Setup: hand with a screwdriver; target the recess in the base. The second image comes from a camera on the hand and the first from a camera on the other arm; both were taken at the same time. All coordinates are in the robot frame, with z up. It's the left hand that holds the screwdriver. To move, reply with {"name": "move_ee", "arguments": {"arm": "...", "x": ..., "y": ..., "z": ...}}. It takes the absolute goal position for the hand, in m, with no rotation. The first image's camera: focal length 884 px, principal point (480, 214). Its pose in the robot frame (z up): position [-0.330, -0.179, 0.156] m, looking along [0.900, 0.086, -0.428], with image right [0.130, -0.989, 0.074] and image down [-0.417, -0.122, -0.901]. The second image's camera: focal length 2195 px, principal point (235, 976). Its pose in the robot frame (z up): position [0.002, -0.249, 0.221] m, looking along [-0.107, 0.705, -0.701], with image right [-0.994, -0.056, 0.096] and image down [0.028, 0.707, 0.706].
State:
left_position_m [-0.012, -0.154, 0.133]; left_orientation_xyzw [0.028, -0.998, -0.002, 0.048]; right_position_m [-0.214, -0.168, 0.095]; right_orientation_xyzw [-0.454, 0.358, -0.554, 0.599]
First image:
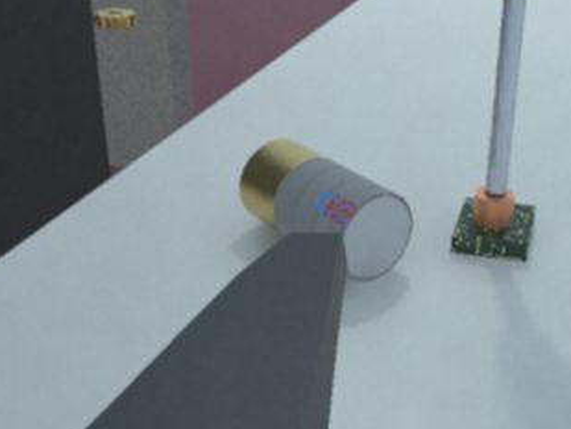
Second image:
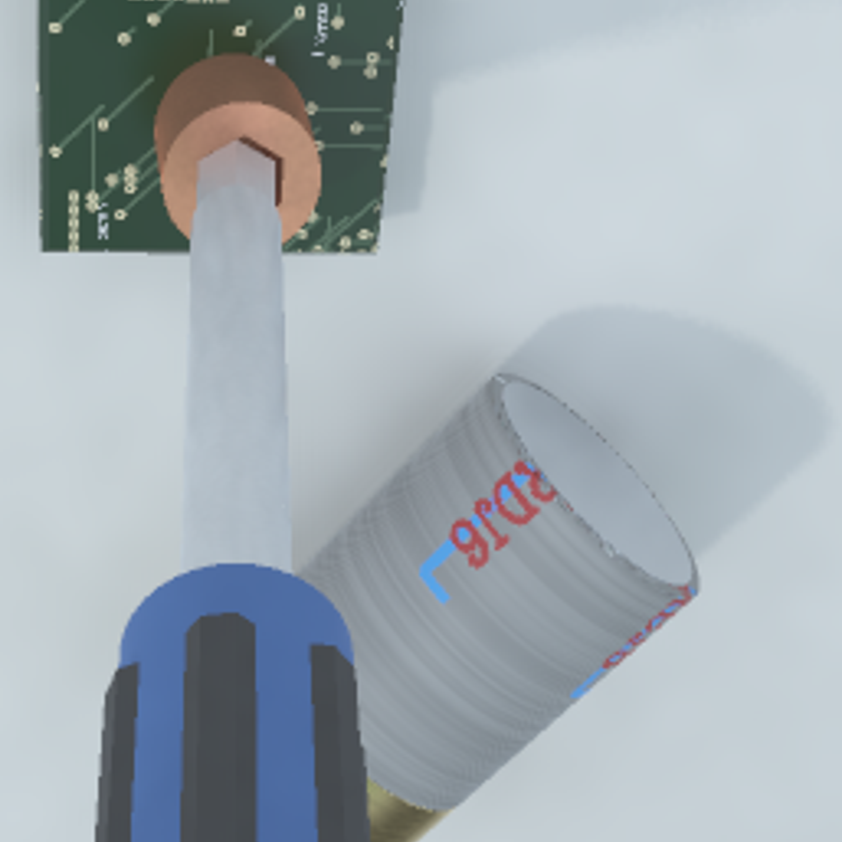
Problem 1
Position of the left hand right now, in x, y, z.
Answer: [-0.012, -0.154, 0.133]
